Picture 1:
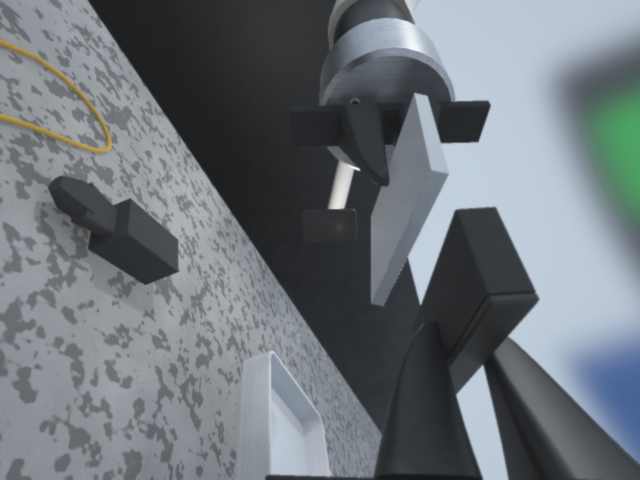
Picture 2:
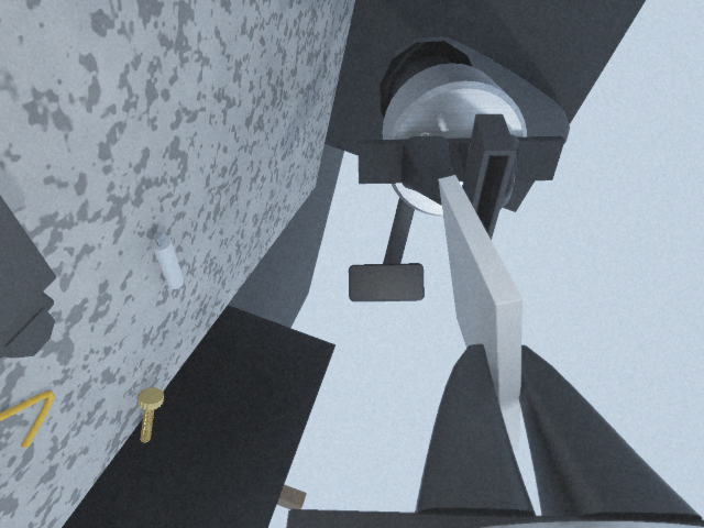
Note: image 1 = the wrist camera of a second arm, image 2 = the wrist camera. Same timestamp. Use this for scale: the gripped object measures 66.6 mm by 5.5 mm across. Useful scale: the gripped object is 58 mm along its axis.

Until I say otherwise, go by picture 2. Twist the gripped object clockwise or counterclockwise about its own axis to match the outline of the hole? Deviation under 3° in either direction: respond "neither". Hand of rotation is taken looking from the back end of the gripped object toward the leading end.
clockwise
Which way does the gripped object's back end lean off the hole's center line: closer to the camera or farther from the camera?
closer
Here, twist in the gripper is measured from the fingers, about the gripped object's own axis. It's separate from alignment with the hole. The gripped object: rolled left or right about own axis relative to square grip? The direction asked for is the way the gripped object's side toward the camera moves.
left
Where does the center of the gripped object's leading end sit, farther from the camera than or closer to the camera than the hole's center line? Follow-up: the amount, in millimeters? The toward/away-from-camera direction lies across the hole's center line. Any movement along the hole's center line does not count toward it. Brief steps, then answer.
Picture 2: leading end at [456, 256], hole at [480, 232]
Picture 1: leading end at [403, 250], hole at [443, 283]
Let g be the gap along the axis, d the offset away from picture 2's camera, and s the offset to the right in picture 2
s ≈ -10.2 mm
In picture 2 it looks 7.3 mm out along the axis: 0.68 g + 0.74 d + 0.03 s = 7.3
In picture 1 it looks -10.2 mm across the axis (right is positive): 0.59 d + 0.81 s = -10.2
Solving: g = 14.8 mm, d = -3.3 mm
Answer: 3.3 mm closer
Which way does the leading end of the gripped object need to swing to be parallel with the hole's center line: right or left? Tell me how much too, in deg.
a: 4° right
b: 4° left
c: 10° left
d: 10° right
d
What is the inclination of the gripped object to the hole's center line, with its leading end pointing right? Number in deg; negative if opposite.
-10
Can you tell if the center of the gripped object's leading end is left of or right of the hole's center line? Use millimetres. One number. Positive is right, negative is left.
-10.2
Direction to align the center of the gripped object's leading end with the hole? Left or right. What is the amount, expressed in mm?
10.2 mm right
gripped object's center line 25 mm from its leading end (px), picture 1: [399, 207]
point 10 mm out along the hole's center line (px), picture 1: [436, 259]
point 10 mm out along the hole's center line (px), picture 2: [483, 249]
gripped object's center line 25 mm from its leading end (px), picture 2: [474, 302]
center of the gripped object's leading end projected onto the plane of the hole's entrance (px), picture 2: [452, 230]
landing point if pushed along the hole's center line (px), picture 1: [411, 286]
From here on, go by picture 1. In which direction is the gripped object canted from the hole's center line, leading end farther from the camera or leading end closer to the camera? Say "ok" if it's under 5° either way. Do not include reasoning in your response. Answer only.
closer
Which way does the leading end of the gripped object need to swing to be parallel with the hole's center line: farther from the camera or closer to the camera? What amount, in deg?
10° farther
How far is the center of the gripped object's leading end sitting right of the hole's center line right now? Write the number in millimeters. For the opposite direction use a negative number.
-10.4
